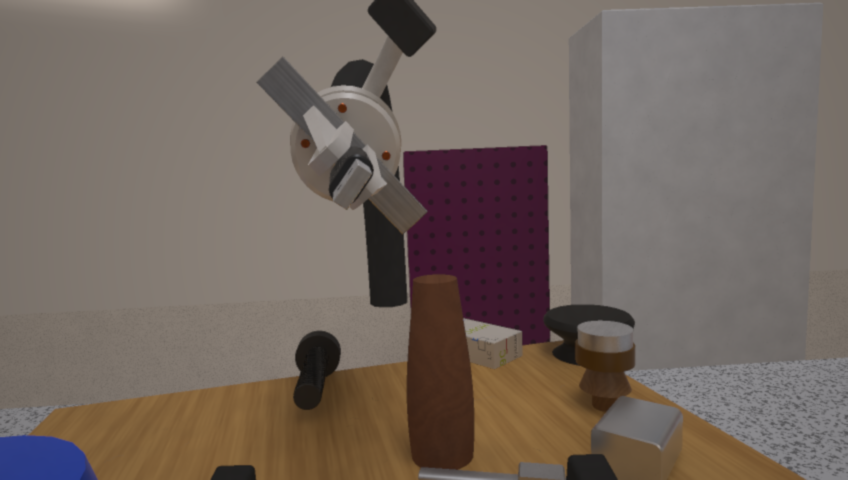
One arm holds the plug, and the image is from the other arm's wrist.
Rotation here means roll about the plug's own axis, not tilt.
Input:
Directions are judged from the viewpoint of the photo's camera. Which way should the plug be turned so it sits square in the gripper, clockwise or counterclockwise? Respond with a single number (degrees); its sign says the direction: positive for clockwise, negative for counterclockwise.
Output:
12

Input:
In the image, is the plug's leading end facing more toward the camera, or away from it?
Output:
toward

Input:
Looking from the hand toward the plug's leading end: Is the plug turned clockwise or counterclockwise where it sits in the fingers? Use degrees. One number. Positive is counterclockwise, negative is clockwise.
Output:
-12

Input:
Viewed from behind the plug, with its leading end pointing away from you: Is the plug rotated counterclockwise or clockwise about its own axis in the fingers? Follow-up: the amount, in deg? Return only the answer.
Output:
clockwise, 12 degrees

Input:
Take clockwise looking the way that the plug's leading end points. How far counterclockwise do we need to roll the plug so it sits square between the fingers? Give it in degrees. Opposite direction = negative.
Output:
12
